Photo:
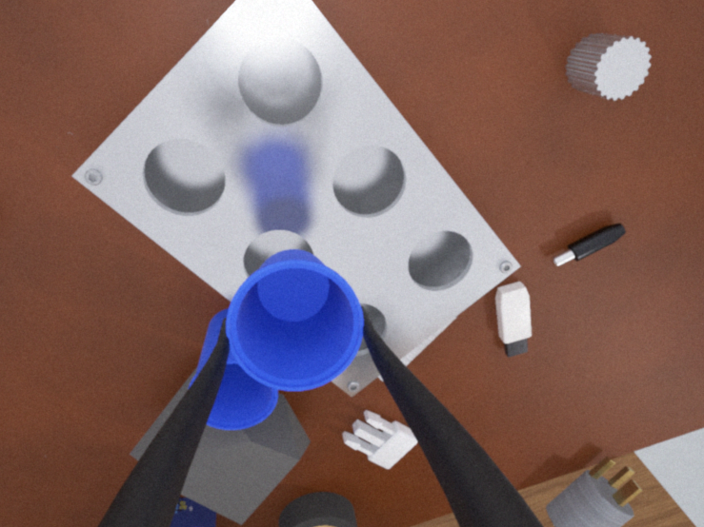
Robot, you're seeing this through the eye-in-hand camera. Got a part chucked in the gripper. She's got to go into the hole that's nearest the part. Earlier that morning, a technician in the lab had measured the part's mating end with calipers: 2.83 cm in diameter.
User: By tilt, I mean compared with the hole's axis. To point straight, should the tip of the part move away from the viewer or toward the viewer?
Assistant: toward
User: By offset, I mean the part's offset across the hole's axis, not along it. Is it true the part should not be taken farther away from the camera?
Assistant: No
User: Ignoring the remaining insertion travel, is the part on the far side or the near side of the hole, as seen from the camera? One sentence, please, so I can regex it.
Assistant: It is on the near side.
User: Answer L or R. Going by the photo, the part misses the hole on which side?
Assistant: R
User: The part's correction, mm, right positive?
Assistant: -4.5 mm
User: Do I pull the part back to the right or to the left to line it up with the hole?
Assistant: left
